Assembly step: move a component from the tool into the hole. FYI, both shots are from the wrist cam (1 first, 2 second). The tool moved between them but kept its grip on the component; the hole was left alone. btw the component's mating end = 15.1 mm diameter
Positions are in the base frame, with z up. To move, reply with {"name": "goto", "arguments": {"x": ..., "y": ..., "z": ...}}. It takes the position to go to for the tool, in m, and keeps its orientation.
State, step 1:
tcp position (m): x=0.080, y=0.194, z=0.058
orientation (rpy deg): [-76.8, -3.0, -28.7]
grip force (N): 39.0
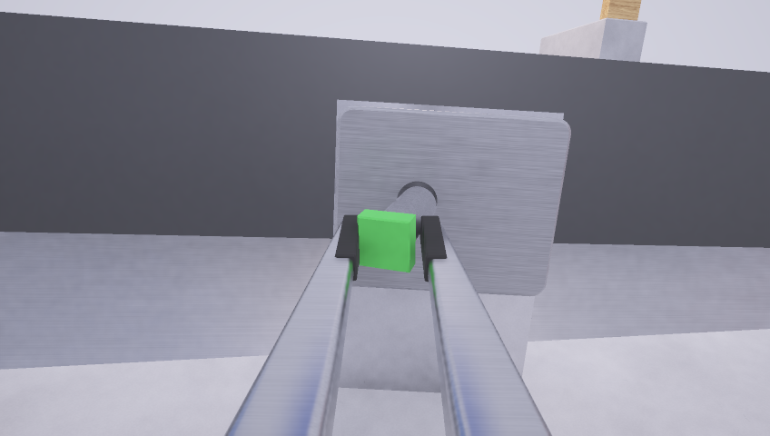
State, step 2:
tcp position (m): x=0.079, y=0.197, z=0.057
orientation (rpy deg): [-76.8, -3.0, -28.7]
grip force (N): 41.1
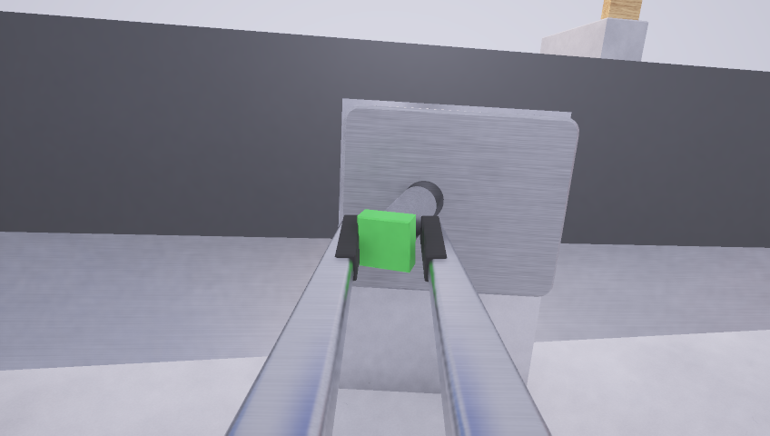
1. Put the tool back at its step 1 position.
{"name": "goto", "arguments": {"x": 0.080, "y": 0.194, "z": 0.058}}
